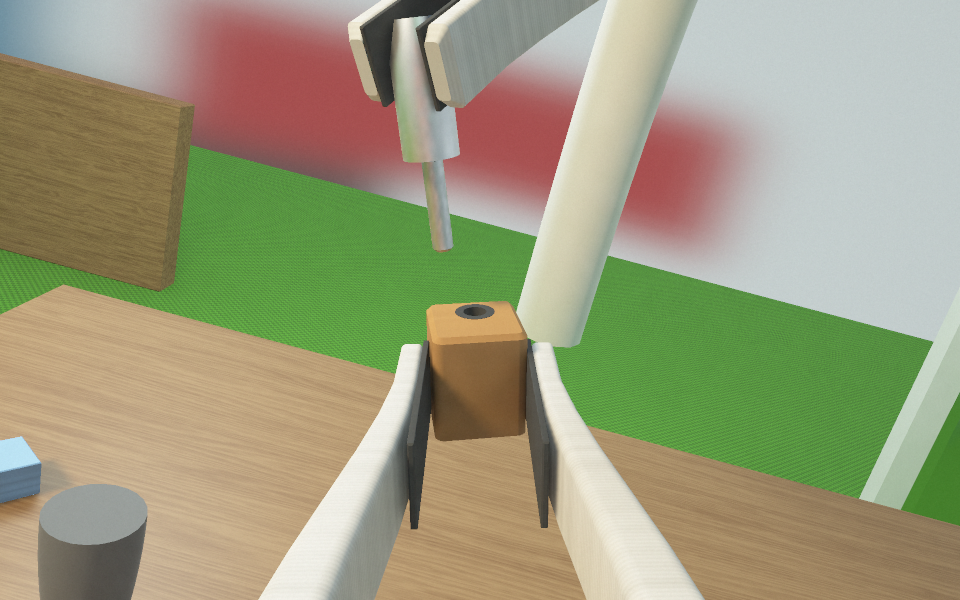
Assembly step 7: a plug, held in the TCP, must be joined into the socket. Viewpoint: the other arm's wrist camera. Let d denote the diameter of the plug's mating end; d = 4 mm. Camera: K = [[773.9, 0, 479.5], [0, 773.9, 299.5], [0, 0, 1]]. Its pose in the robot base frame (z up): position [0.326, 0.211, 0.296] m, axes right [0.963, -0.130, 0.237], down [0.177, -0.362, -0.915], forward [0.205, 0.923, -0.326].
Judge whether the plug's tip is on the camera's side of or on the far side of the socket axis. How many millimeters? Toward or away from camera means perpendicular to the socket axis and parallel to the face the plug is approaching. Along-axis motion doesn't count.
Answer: Far side, 0.4 mm
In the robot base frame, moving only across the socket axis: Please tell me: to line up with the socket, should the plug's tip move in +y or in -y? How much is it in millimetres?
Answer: -y, 1.0 mm
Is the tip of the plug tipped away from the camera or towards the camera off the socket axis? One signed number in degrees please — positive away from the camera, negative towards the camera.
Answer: -1.7
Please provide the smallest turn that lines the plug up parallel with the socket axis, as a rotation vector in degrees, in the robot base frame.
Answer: [2, 6, 1]
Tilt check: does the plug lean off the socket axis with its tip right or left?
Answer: Right
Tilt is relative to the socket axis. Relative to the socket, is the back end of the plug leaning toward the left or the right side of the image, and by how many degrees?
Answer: Toward the left side, 5.9 degrees
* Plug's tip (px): [443, 250]
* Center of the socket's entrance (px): [474, 311]
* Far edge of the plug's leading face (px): [443, 248]
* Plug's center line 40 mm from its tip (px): [415, 31]
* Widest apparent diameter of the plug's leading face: 14 px
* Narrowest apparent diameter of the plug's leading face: 4 px
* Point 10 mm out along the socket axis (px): [474, 263]
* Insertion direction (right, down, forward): [0.00, 0.93, 0.37]
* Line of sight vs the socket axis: 67.7 degrees
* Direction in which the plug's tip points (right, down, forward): [0.11, 0.93, 0.34]
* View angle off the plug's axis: 74.1 degrees
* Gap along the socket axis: 12.7 mm
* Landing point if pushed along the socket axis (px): [444, 311]
